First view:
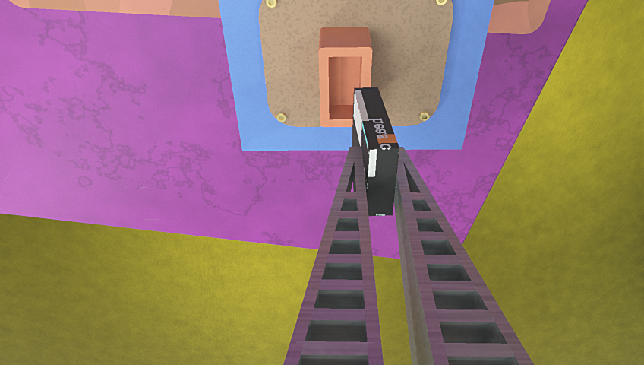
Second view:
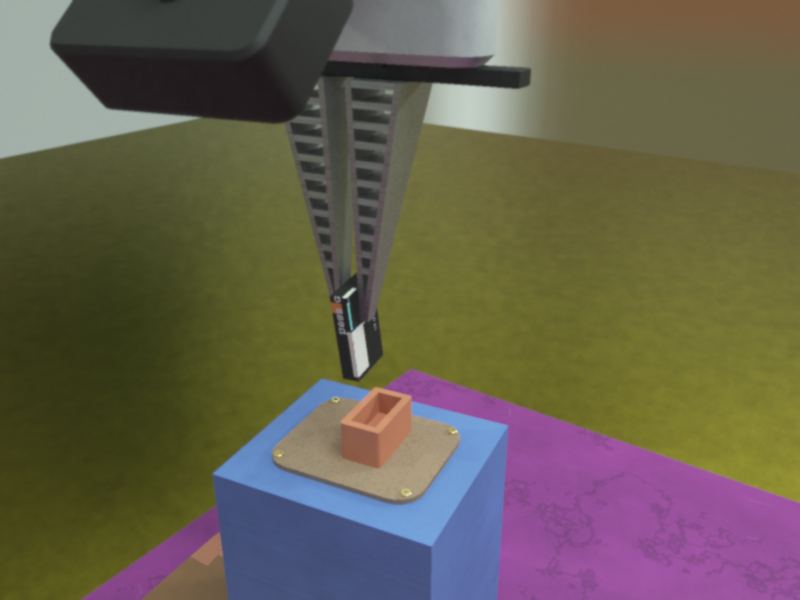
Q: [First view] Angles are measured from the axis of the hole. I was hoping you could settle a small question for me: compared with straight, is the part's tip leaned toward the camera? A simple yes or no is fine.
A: No
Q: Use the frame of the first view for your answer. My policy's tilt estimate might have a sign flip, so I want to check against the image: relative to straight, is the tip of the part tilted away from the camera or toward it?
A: The tip is tilted away from the camera.
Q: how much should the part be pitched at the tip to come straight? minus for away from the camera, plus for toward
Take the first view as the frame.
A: +6°
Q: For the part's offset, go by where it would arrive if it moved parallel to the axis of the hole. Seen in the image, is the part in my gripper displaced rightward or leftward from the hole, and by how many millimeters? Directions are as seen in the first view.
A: Rightward, 6.1 mm
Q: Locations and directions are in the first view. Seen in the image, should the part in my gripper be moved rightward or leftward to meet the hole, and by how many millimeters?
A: Leftward, 6.1 mm
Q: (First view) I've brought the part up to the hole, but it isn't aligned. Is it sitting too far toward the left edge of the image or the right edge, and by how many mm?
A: The right edge, 6.1 mm
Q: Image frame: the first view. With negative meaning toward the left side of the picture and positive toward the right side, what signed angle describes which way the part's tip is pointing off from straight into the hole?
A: -4°
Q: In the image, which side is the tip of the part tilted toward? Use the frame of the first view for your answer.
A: Left
